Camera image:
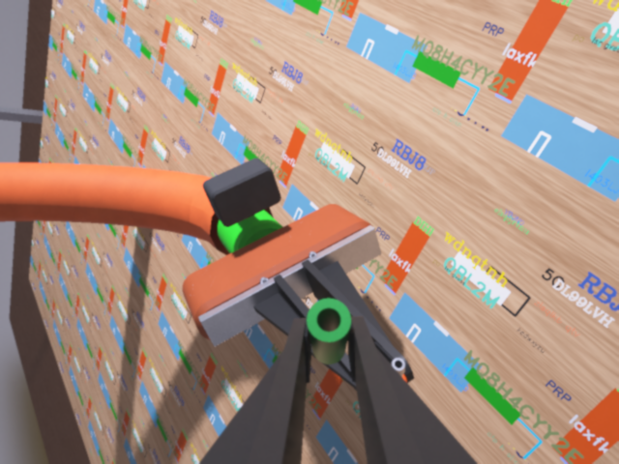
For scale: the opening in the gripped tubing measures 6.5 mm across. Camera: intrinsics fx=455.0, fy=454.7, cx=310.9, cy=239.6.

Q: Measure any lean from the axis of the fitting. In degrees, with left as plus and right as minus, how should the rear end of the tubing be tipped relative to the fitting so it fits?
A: +3°
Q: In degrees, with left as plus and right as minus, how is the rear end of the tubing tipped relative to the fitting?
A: -3°
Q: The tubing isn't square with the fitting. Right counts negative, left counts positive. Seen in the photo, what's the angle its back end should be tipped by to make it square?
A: 3°
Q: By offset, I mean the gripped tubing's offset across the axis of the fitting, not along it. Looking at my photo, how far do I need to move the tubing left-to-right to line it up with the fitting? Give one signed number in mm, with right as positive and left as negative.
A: +25.3 mm
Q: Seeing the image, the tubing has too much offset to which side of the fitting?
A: The left
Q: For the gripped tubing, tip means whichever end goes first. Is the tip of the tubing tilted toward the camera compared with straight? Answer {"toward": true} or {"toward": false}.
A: {"toward": false}
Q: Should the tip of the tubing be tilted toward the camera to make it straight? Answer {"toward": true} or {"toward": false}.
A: {"toward": true}
